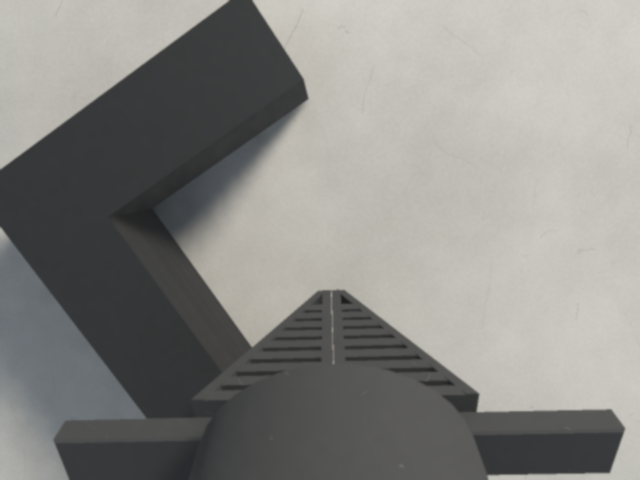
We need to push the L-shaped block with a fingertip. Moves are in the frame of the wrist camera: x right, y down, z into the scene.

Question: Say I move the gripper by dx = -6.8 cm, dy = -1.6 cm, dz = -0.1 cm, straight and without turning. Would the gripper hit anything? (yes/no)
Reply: yes

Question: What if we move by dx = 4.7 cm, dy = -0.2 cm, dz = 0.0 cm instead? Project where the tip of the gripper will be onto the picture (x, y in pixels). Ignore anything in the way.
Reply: (475, 292)
